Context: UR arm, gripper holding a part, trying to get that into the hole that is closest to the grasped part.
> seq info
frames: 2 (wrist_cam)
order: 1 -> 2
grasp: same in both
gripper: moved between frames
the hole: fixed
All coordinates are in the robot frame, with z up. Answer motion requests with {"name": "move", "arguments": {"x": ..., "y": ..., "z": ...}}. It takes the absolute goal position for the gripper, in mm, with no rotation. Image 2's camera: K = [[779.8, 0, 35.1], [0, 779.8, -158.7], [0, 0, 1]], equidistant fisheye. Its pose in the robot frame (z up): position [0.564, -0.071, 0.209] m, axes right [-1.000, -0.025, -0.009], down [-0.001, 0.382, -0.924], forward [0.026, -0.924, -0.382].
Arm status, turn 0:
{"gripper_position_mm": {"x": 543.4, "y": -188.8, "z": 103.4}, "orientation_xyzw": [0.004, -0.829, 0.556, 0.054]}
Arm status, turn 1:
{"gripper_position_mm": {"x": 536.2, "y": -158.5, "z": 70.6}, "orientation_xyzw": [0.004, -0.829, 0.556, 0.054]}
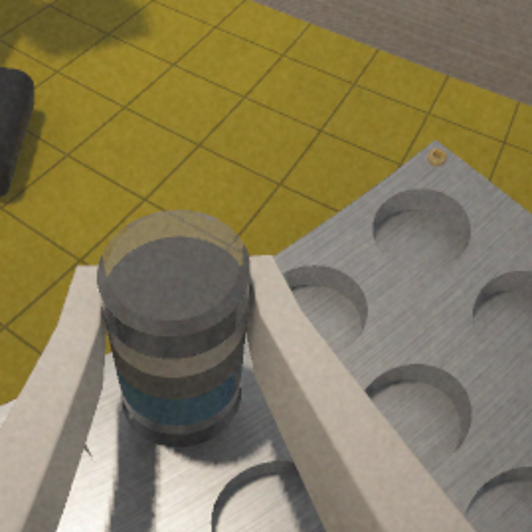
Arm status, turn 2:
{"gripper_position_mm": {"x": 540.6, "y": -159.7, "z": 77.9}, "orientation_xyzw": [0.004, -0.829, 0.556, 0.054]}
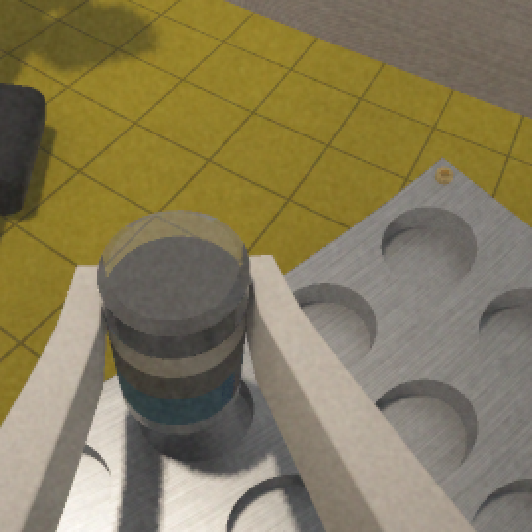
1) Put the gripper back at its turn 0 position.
{"name": "move", "arguments": {"x": 543.4, "y": -188.8, "z": 103.4}}
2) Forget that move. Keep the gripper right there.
{"name": "move", "arguments": {"x": 540.6, "y": -159.7, "z": 77.9}}
